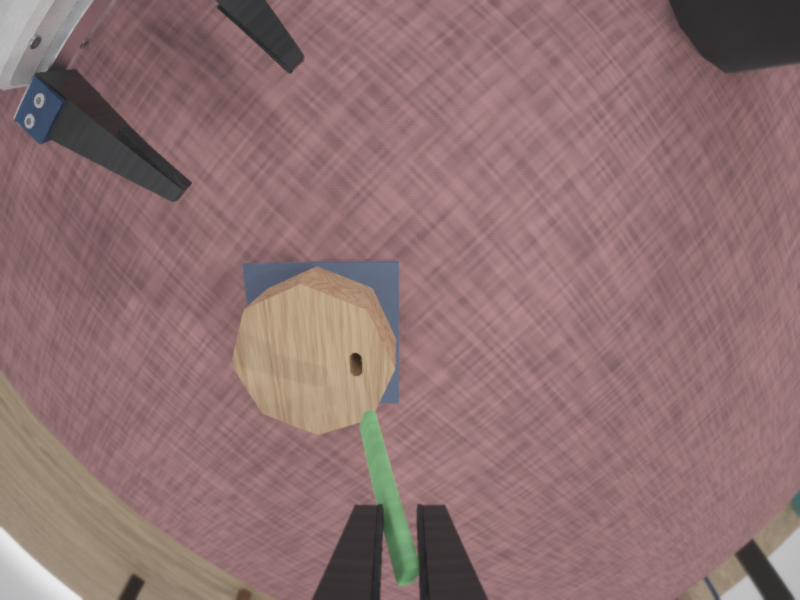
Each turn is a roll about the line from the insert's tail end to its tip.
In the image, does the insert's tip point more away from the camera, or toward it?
Away
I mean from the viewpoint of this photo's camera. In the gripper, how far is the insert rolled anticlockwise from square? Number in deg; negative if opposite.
-17
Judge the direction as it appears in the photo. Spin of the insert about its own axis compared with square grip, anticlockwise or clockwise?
Clockwise
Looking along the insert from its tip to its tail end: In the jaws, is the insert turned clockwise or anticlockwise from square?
Anticlockwise
